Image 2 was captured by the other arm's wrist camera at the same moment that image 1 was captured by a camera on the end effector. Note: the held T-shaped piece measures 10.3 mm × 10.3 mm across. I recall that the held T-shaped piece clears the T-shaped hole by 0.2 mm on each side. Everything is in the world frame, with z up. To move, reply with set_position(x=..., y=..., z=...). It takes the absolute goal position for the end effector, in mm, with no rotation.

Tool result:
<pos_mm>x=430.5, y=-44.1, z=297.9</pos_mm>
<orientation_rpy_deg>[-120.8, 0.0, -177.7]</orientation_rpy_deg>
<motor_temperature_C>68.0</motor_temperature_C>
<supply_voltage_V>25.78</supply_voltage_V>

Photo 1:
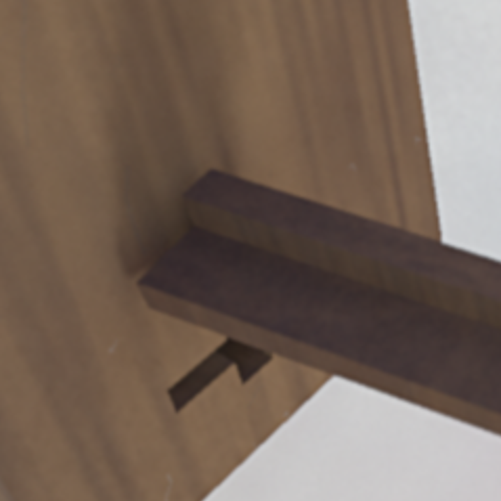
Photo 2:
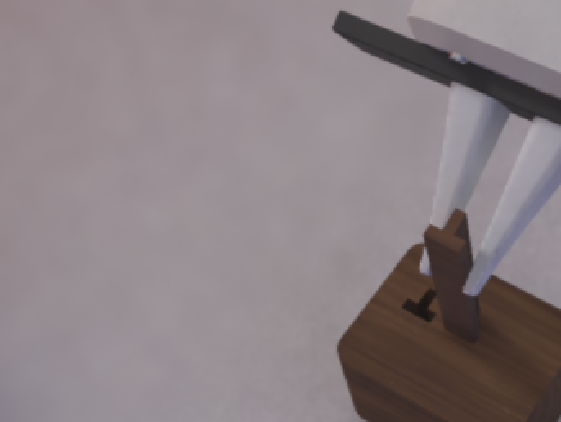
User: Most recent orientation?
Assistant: [-120.8, 0.0, -177.7]
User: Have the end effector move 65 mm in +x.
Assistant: set_position(x=495.5, y=-44.1, z=297.9)
